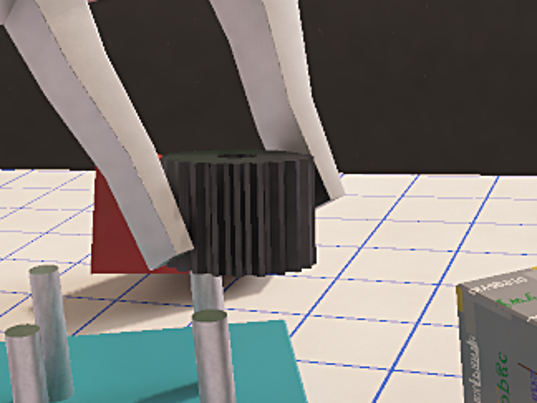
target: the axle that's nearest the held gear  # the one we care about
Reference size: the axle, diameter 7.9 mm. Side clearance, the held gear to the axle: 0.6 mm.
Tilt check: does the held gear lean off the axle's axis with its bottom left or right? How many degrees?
5 degrees left
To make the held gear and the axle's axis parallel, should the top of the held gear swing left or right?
left
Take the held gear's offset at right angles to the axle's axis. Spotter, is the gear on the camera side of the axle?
No
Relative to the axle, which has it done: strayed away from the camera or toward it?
away
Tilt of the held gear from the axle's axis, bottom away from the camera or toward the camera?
toward
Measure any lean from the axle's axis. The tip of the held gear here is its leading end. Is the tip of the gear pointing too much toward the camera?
Yes
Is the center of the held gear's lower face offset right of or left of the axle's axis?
right
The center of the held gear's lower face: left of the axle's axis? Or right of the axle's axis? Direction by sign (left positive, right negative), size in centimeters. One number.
-0.76
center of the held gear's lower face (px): (238, 261)
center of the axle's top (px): (209, 315)
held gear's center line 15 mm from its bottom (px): (237, 193)
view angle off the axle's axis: 69 degrees
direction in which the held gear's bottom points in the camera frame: [0.02, 1.00, 0.01]
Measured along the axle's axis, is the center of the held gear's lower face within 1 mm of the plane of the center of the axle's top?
no
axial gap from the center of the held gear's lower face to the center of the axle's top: 1.09 cm
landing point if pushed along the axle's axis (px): (243, 309)
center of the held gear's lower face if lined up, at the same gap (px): (204, 268)
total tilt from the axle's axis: 9 degrees
